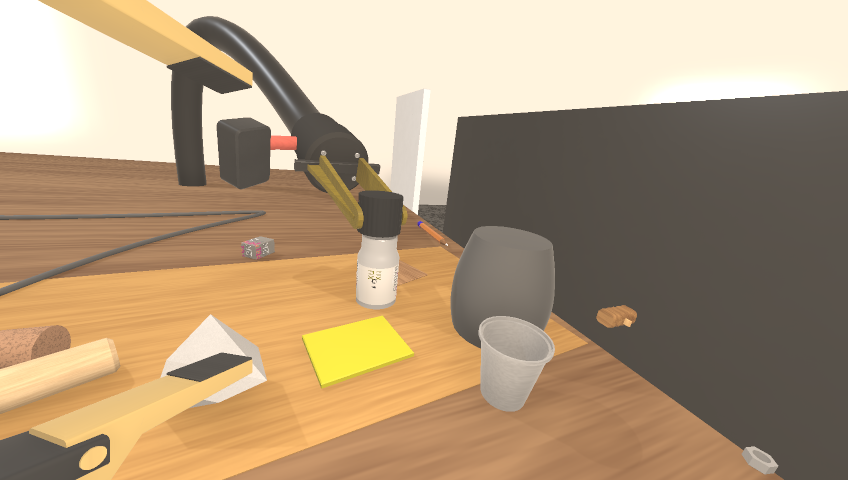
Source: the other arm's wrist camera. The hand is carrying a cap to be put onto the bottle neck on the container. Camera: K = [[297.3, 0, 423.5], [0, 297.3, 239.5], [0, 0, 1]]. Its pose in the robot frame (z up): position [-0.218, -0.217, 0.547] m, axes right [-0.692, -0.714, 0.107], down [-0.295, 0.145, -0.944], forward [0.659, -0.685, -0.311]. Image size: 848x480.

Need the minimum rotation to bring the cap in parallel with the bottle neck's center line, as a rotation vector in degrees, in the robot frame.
[0, 0, 0]
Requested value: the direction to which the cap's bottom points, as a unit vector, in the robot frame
[0.00, 0.00, -1.00]
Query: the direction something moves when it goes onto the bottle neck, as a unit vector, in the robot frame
[0.00, 0.00, -1.00]
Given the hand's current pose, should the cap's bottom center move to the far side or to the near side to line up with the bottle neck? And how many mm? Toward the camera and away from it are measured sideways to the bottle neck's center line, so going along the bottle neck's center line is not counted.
Can't tell exactly from this view: probably between 9.0 mm to the near side and 2.0 mm to the far side. A closer look or another angle would help.
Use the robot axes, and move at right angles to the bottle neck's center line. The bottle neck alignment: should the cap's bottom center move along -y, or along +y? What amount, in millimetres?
+y, 0.4 mm
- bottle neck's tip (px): (380, 234)
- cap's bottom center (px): (379, 230)
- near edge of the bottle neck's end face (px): (379, 240)
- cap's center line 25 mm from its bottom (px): (381, 200)
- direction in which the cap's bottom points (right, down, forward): [-0.11, 0.94, 0.31]
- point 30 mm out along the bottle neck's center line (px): (382, 197)
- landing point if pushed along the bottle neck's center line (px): (378, 233)
